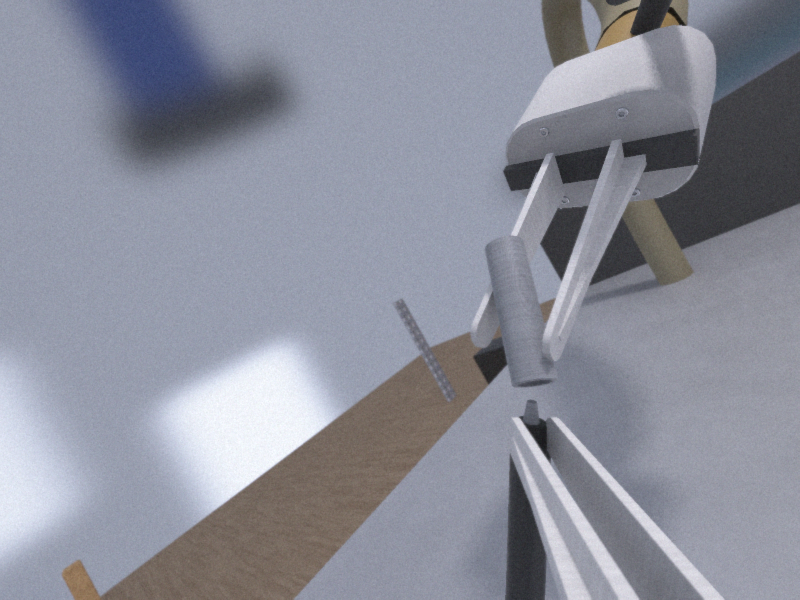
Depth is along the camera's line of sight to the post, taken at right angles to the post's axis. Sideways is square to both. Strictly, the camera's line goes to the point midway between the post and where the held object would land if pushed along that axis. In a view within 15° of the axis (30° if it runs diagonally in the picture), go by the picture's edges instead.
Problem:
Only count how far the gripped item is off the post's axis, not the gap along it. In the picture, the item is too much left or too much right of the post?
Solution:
Too much right
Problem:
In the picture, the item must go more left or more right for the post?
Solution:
More left
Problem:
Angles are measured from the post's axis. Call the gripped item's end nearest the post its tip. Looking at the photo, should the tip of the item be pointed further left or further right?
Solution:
It should be pointed further left.
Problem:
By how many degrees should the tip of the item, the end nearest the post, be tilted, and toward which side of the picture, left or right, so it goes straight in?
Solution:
14.2° to the left
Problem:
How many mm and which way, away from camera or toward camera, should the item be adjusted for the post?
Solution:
2 mm toward the camera.
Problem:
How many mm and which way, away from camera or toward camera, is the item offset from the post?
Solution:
2 mm away from the camera.
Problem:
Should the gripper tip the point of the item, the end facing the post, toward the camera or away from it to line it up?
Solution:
Away from it
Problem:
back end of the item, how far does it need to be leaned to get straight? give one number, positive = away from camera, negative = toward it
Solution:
-26.5°
